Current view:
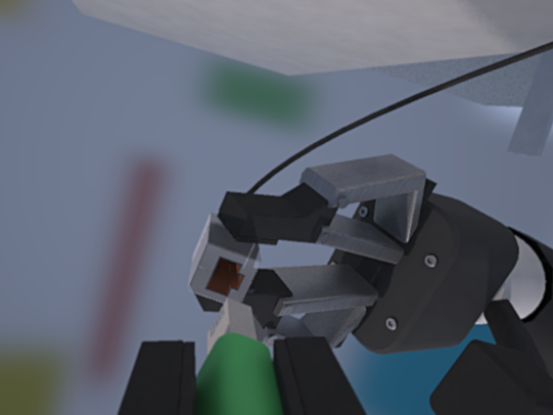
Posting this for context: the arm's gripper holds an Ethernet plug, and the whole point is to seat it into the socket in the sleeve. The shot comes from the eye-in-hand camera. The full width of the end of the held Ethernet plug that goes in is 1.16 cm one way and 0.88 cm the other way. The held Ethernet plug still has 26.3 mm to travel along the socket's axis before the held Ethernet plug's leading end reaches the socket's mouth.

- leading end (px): (228,319)
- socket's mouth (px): (223,276)
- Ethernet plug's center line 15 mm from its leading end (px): (232,365)
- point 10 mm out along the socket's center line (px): (223,295)
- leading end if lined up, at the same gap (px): (222,334)
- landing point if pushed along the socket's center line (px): (228,264)
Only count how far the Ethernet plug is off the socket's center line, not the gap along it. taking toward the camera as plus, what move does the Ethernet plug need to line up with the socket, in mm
-4.5 mm
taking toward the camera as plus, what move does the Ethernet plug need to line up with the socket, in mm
-4.5 mm
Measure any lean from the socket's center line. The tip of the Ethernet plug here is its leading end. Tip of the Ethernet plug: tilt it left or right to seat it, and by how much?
Right by 3°
